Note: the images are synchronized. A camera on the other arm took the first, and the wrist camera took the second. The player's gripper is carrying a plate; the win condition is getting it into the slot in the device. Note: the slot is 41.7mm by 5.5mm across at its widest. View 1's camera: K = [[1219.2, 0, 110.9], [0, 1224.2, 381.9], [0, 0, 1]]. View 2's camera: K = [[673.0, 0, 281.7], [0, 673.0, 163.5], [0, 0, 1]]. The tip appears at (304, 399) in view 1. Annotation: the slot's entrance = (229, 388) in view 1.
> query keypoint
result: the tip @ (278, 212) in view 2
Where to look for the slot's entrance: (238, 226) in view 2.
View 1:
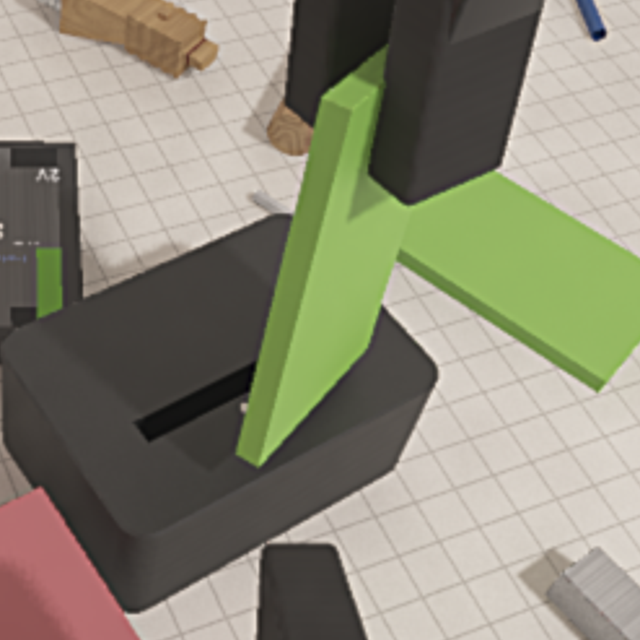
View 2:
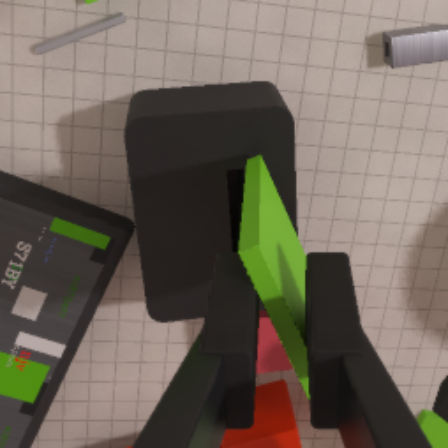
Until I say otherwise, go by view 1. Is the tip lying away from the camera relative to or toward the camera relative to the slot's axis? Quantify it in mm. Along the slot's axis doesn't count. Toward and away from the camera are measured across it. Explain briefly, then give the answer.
View 1: tip at (304, 399), slot at (229, 388)
View 2: tip at (278, 212), slot at (238, 226)
Let g be the gap along the axis, d the offset away from view 1's camera, and s the offset to the right in view 1
s ≈ 14.4 mm
In view 1 it looks 1.4 mm out along the axis: 0.59 g + 0.81 d - 0.04 s = 1.4
In view 2 it looks -1.6 mm out along the axis: 0.46 g - 0.74 d - 0.49 s = -1.6
Solving: g = 7.3 mm, d = -2.9 mm
Answer: toward, 2.9 mm
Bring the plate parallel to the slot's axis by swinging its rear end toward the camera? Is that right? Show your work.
Tip at (304, 399)
30 mm back along its center line: (339, 277)
If it were straight, that would be at (338, 298)
The difference has a component of 21.3 px away from the camera
At about 4.42 px/mm, that's 21.3 / 4.42 = 4.8 mm
Its rear end leans asin(4.8 / 30) = 9° that way, so its tip points toward the camera
Answer: yes
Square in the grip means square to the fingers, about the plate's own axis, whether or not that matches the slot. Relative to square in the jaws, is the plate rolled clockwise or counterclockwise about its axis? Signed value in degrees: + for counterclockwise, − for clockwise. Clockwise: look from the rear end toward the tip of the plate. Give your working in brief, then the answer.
Across its tip, its midline runs from (293, 392) to (315, 405)
Square in the fingers, that would run from (297, 390) to (312, 407)
So it's rolled about 23° counterclockwise
Answer: 23
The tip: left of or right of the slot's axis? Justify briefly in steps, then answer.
Tip at (304, 399), slot at (229, 388)
Gap along the axis ≈ 7.3 mm
Pushed straight in, it lands at (297, 420)
Its miss has a component of 74.6 px right
Scale that way ≈ 5.16 px/mm
Offset = 74.6 / 5.16 = 14.5 mm
Answer: right
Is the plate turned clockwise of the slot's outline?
No.
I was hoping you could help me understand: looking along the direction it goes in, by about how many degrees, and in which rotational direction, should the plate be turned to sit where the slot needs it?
20° clockwise
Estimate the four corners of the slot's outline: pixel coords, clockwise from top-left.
(132, 422), (304, 336), (320, 355), (148, 443)
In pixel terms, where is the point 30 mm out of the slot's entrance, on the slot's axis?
(253, 290)
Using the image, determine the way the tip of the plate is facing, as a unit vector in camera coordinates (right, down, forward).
[-0.09, 0.70, 0.71]
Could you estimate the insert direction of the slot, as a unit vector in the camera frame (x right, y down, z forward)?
[-0.06, 0.58, 0.81]
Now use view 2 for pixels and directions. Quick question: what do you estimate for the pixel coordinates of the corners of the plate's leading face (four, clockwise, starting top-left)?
(246, 160), (260, 154), (309, 263), (296, 268)
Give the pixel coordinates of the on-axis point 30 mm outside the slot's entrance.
(248, 272)
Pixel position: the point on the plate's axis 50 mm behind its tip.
(283, 280)
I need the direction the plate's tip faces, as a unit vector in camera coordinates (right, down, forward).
[-0.03, -0.27, 0.96]
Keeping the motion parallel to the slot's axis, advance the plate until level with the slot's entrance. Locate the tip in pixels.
(275, 203)
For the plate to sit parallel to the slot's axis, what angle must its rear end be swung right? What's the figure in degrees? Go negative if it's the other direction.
6
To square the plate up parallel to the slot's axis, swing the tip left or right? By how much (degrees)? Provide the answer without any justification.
left, 6 degrees
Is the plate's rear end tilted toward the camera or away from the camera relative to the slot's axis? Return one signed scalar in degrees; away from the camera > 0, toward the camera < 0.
-7
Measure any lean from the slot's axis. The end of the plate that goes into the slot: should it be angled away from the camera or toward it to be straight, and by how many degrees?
Toward the camera, 7°
